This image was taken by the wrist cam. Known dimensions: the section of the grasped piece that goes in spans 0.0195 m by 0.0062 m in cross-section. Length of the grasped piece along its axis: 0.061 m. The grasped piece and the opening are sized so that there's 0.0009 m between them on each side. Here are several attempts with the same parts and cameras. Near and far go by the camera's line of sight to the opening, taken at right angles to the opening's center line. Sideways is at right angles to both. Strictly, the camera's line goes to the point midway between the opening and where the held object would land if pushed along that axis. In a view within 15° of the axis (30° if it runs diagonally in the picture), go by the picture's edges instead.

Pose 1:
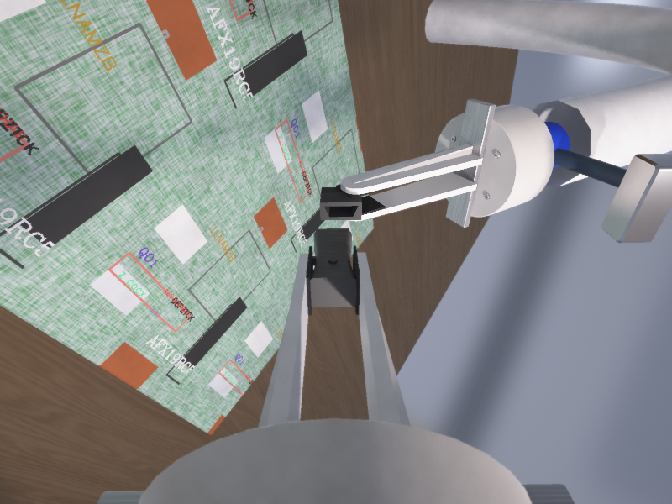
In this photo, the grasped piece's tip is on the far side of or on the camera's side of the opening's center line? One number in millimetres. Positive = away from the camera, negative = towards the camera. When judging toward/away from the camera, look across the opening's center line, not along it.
-0.8

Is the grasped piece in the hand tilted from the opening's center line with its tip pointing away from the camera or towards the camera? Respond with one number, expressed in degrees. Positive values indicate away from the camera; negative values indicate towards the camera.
+5.9
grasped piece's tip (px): (332, 233)
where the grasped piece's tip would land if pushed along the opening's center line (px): (333, 210)
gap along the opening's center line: 28.0 mm

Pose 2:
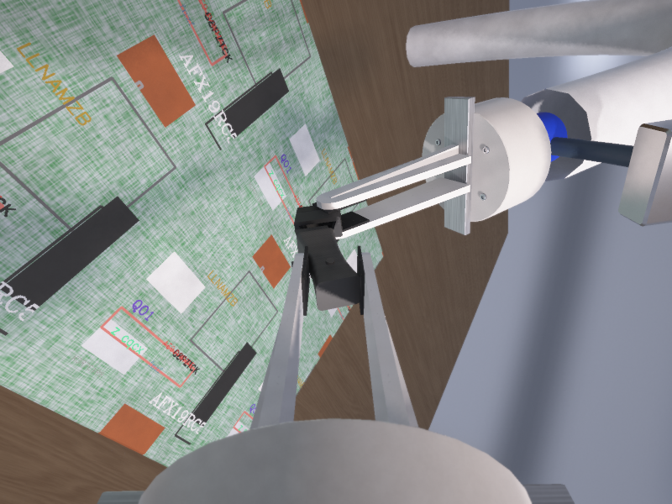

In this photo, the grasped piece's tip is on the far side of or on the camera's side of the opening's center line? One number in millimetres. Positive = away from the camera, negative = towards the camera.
+0.7

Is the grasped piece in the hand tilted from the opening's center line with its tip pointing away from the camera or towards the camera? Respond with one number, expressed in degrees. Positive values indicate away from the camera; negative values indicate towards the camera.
-0.6
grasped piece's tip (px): (311, 232)
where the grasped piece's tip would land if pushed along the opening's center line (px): (311, 230)
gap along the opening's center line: 2.7 mm

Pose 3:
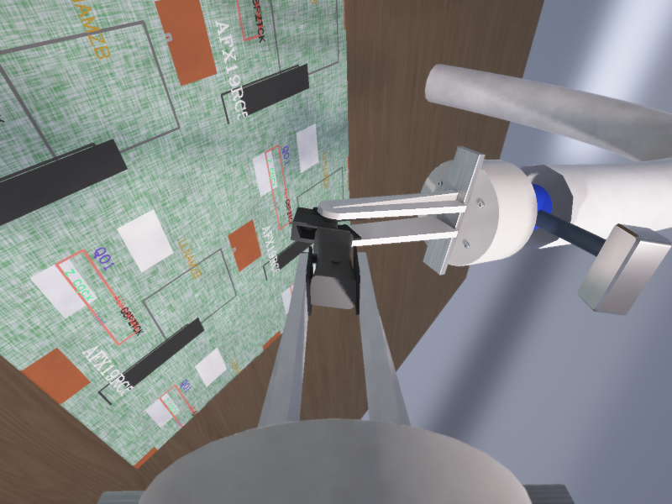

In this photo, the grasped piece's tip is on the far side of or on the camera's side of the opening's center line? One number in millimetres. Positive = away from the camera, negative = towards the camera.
-5.5

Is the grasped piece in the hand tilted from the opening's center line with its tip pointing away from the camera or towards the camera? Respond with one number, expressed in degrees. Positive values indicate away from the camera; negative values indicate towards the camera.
-0.2
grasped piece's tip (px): (332, 233)
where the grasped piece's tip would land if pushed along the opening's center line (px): (333, 228)
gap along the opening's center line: 6.1 mm

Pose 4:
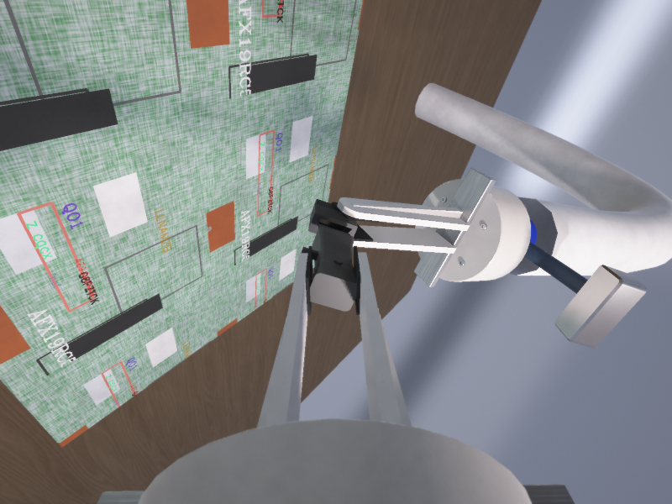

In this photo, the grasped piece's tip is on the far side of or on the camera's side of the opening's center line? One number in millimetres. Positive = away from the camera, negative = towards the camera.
+0.2

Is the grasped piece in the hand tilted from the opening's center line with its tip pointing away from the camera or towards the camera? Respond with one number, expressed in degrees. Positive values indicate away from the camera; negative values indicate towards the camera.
-0.5
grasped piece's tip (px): (332, 233)
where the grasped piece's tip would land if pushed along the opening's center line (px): (332, 229)
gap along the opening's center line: 5.4 mm

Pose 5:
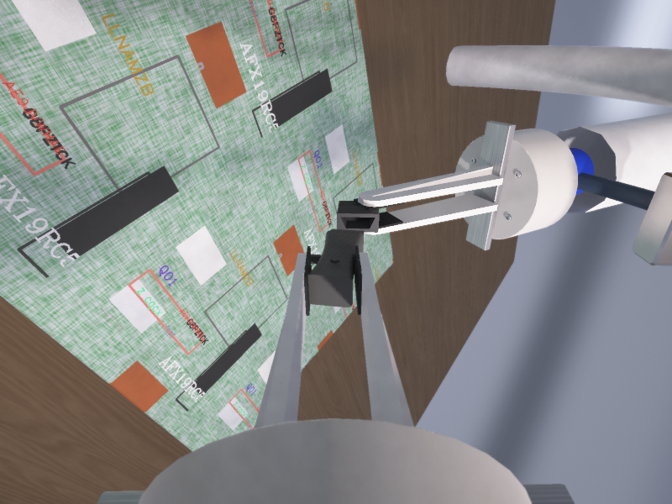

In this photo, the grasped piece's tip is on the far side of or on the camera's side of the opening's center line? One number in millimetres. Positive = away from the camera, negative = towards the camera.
-2.8

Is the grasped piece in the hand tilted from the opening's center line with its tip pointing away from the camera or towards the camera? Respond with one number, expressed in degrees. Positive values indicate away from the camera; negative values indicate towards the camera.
+0.3
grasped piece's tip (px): (347, 234)
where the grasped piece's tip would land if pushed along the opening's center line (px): (349, 218)
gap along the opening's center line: 23.9 mm

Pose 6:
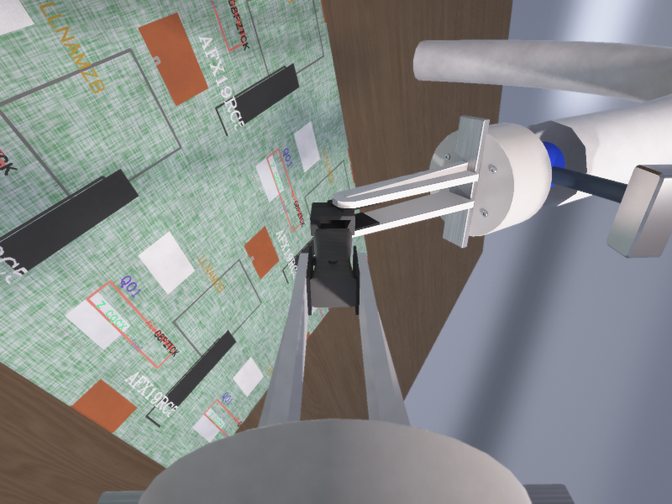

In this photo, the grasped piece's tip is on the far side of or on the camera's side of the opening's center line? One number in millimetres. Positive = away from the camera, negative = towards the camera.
0.0

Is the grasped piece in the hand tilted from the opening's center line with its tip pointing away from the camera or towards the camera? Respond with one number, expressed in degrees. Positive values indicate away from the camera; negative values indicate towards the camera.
0.0
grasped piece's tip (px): (332, 233)
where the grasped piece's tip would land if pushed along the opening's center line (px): (332, 226)
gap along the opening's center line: 9.7 mm

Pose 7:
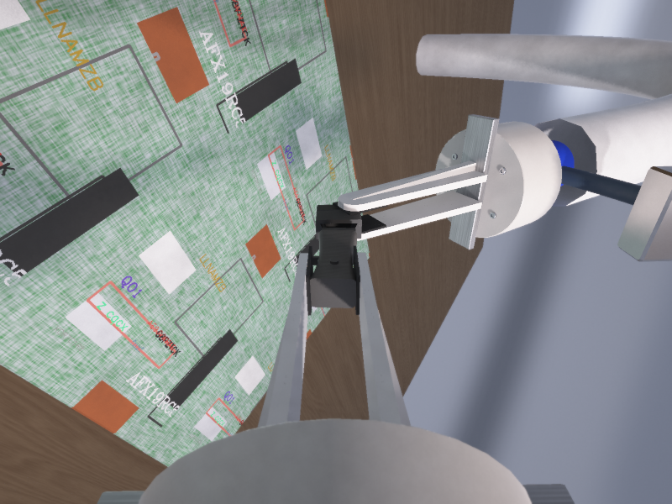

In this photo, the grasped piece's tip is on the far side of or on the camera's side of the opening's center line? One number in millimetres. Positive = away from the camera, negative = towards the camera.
-0.1

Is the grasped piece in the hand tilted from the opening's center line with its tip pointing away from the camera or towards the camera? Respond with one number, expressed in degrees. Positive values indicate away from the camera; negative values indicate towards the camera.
0.0
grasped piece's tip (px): (338, 232)
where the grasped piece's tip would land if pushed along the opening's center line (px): (338, 229)
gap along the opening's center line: 3.5 mm

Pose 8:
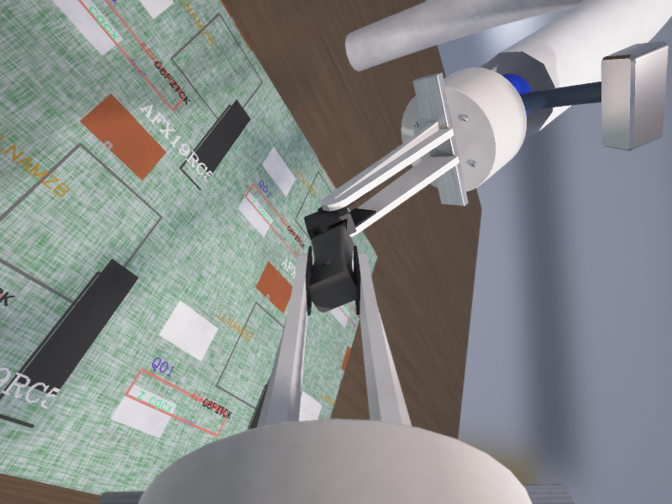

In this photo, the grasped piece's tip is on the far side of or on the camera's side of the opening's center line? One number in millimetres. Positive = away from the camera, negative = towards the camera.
+0.5

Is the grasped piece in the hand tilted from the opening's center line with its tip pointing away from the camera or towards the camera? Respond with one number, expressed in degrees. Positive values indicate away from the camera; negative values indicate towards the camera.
-0.3
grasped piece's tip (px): (332, 233)
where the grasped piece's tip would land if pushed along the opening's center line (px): (332, 232)
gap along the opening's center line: 1.7 mm
